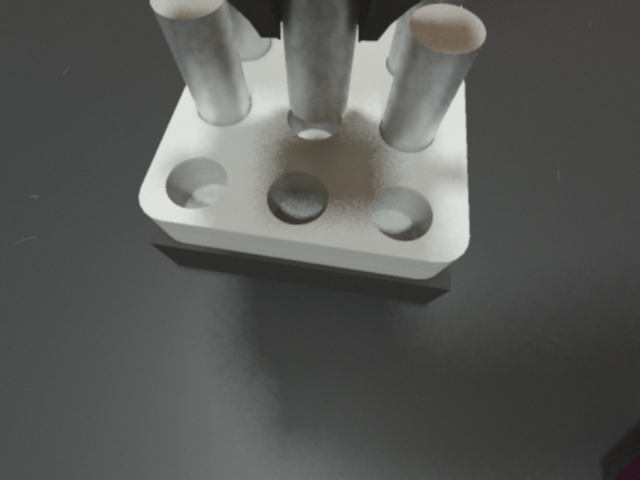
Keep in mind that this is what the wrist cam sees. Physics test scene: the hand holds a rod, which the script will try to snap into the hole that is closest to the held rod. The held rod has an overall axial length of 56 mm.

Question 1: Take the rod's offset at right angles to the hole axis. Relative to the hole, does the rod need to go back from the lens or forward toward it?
Back from the lens, 3.6 mm.

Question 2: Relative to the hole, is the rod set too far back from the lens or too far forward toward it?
Too far forward toward the lens, 3.6 mm.

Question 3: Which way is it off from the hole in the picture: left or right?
Right

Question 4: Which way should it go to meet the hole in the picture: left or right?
Left
